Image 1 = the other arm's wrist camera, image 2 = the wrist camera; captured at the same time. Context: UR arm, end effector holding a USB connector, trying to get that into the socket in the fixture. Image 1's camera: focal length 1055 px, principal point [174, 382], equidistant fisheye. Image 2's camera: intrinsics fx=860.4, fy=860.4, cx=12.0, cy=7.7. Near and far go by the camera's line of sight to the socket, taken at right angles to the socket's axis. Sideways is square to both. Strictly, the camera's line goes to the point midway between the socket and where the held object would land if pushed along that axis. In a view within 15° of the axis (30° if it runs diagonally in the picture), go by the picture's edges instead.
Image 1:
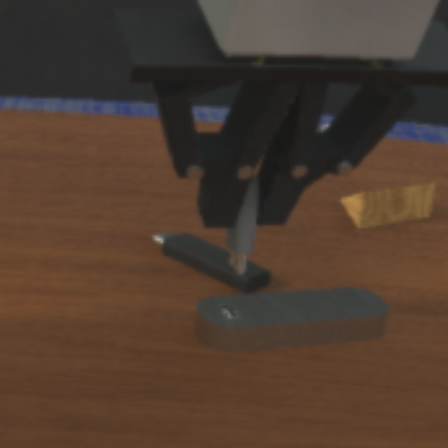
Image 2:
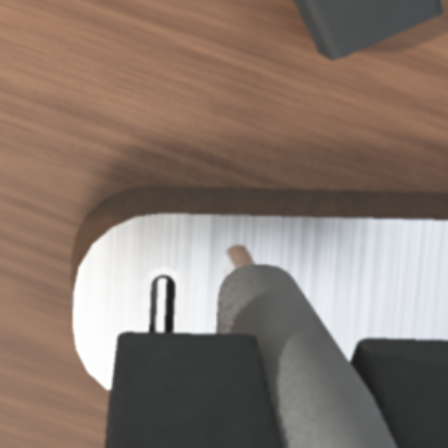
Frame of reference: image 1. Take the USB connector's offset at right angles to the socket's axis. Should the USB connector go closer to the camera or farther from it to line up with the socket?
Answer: Closer
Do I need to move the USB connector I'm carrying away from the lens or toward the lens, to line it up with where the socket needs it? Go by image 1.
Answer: I need to move it toward the lens.
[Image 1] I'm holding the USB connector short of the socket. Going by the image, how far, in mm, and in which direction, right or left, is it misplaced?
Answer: 1.0 mm, right
